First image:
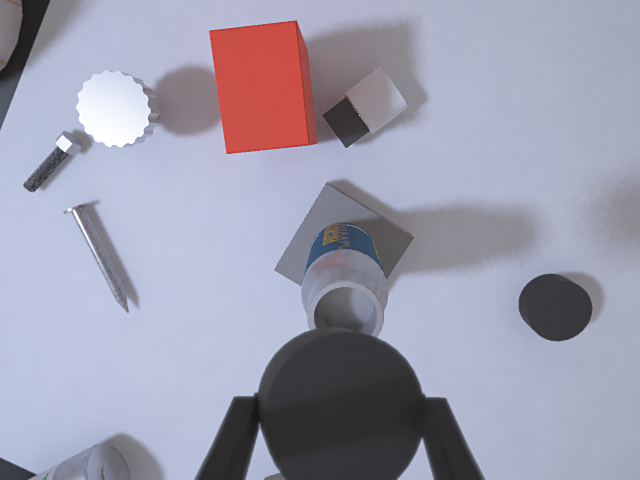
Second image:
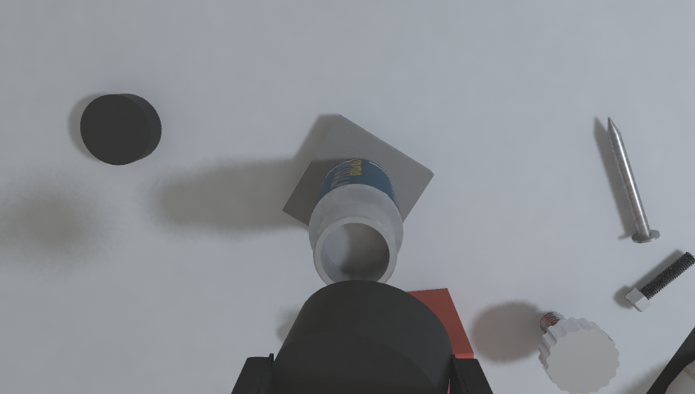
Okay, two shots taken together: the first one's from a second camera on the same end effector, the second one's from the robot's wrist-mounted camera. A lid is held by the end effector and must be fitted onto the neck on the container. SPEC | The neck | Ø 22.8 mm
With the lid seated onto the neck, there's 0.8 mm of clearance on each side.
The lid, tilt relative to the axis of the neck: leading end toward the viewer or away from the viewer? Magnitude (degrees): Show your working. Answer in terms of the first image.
Leading end at [329, 400]
10 mm back along its center line: [342, 411]
If it were straight, that would be at [328, 427]
The difference has a component of 14.2 px toward the viewer
At about 5.04 px/mm, that's 14.2 / 5.04 = 2.8 mm
Its tail end leans asin(2.8 / 10) = 16° that way, so its leading end points away from the viewer
=> Away, 16°
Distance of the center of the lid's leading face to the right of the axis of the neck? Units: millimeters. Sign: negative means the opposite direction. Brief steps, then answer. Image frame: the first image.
Leading end at [329, 400], neck at [345, 317]
Gap along the axis ≈ 49.9 mm
Pushed straight on, it lands at [332, 316]
Its miss has a component of 12.7 px to the left
Scale that way ≈ 3.4 px/mm
Offset = 12.7 / 3.4 = 3.7 mm
=> -3.7
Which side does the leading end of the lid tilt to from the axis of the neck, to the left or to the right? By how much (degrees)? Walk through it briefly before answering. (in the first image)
Leading end at [329, 400]
10 mm back along its center line: [342, 411]
If it were straight, that would be at [328, 427]
The difference has a component of 13.4 px to the right
At about 5.54 px/mm, that's 13.4 / 5.54 = 2.4 mm
Its tail end leans asin(2.4 / 10) = 14° that way, so its leading end points to the left
=> Left, 14°
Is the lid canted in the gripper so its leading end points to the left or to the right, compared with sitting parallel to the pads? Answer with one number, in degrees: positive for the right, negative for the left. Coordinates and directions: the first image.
-14
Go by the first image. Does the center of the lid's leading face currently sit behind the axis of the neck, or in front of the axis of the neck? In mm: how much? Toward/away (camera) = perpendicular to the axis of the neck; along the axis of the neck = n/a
In front, 0.4 mm
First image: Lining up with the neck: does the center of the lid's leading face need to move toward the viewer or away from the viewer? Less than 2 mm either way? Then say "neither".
neither
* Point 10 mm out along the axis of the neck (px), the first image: [345, 329]
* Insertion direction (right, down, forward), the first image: [0.02, -0.21, 0.98]
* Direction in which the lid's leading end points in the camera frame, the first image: [-0.22, 0.08, 0.97]
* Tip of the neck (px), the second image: [355, 256]
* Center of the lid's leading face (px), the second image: [372, 343]
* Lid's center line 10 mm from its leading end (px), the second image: [358, 385]
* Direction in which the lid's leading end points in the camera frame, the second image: [0.26, -0.47, 0.84]
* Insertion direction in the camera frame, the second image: [0.02, -0.21, 0.98]
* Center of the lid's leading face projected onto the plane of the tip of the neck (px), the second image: [368, 257]
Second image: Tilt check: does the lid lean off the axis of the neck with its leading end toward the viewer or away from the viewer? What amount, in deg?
Toward, 17°
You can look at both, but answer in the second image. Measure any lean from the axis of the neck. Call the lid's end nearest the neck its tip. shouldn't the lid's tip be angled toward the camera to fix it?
no
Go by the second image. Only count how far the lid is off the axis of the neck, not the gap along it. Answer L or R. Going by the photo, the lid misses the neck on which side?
R
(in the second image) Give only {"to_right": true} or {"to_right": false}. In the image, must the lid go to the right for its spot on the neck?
{"to_right": false}
